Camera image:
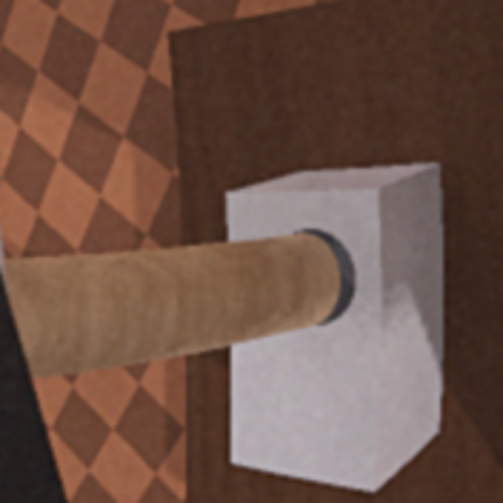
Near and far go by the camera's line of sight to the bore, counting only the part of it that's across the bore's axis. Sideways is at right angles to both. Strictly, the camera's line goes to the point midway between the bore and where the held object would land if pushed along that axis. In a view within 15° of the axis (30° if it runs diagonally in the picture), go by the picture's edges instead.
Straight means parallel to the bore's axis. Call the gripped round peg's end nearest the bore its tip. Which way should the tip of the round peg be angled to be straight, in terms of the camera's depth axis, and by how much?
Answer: Away from the camera, 5°

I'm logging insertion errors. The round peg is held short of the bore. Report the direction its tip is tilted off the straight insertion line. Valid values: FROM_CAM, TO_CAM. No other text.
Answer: TO_CAM

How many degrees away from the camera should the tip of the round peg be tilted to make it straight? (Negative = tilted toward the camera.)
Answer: 5°

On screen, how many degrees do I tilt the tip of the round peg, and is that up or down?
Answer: 9°, up

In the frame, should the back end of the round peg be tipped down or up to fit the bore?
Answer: down

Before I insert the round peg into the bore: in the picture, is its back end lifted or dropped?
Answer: Lifted
